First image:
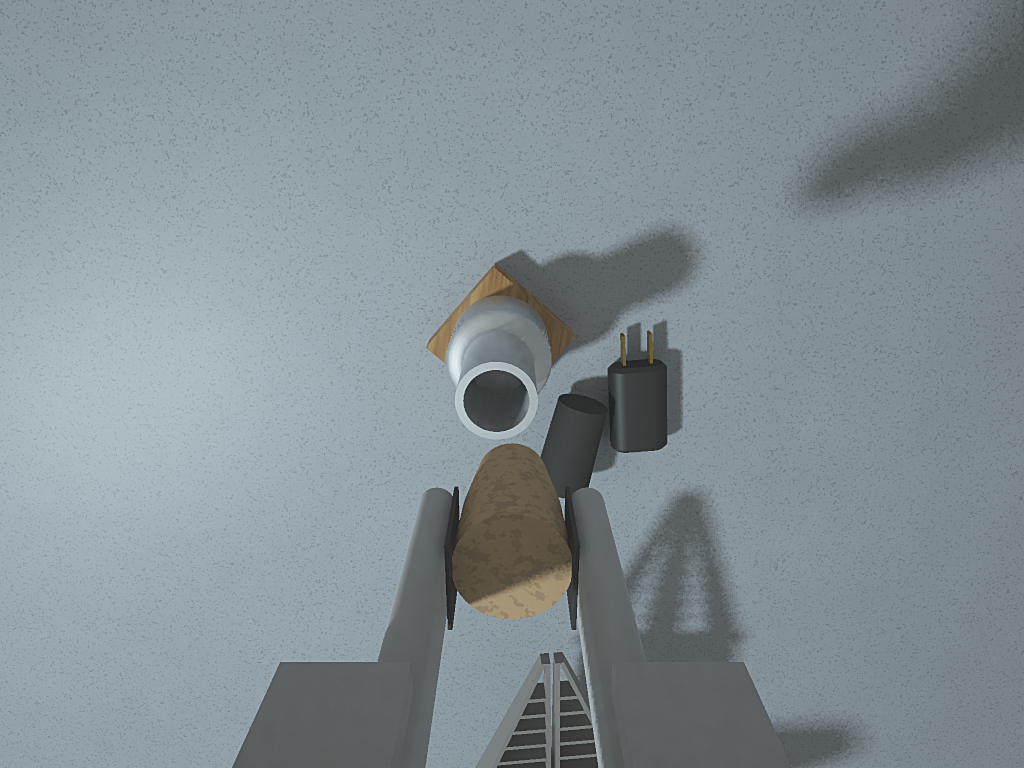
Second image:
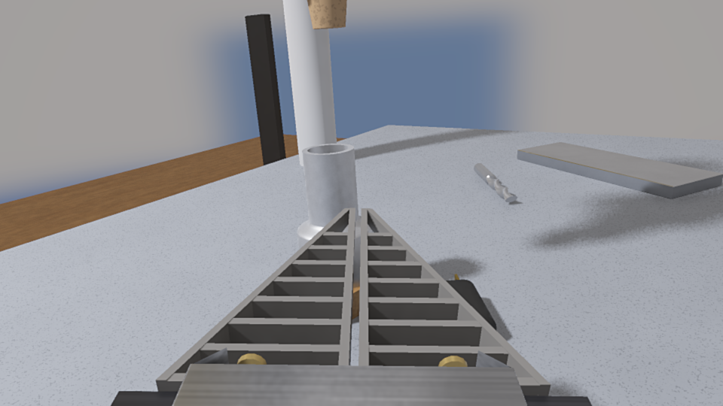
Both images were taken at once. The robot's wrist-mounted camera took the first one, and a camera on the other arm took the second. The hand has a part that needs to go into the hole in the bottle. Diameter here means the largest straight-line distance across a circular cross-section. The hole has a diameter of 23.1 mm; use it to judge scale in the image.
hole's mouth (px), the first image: [496, 401]
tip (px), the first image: [512, 474]
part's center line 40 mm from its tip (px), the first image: [512, 568]
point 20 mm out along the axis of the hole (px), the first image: [494, 423]
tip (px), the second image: [329, 28]
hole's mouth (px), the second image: [328, 148]
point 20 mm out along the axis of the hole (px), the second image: [325, 112]
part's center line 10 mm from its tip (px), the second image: [327, 7]
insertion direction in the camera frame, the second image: [0.06, 0.95, 0.31]
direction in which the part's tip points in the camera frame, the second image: [0.06, 0.95, 0.30]
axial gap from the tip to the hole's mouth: 63 mm
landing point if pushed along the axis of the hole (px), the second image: [338, 146]
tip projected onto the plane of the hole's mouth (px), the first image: [512, 389]
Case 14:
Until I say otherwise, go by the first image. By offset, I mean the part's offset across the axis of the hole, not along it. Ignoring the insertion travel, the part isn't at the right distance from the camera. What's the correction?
Move it farther from the camera.
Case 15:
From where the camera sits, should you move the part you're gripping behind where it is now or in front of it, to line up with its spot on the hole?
Behind
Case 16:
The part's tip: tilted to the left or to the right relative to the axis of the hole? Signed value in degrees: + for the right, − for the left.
0
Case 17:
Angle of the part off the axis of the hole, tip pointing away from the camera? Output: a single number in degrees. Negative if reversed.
1
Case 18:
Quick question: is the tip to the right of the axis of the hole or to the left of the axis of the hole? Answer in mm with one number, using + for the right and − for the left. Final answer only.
5
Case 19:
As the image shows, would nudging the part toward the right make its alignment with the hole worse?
Yes
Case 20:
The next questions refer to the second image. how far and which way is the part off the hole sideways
6 mm right
